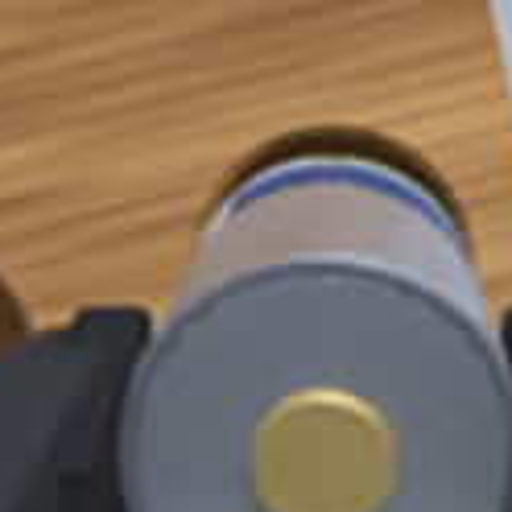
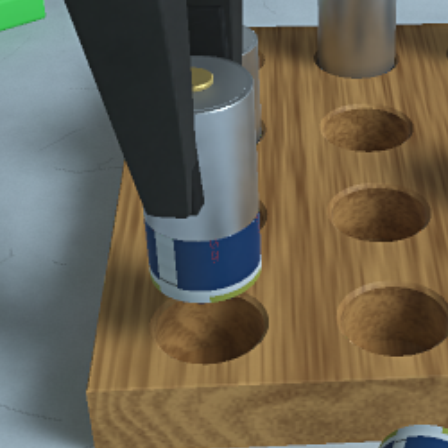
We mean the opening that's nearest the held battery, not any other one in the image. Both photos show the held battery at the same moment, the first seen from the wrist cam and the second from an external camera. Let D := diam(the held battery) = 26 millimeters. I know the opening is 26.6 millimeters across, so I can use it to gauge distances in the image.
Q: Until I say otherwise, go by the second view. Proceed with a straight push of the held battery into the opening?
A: Yes. It's lined up and straight, so push it straight in.
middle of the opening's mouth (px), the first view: [332, 266]
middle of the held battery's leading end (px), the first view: [330, 298]
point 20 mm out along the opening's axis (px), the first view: [330, 307]
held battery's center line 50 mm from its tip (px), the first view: [322, 459]
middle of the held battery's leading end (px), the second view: [206, 269]
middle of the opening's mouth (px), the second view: [209, 323]
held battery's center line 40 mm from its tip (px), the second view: [195, 123]
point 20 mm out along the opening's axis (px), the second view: [204, 258]
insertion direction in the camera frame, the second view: [-0.02, 0.83, 0.56]
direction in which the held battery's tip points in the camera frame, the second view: [-0.02, 0.83, 0.56]
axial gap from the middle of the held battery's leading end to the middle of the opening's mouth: 16.8 mm
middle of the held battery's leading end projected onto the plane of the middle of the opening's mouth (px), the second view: [210, 324]
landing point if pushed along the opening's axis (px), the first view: [332, 264]
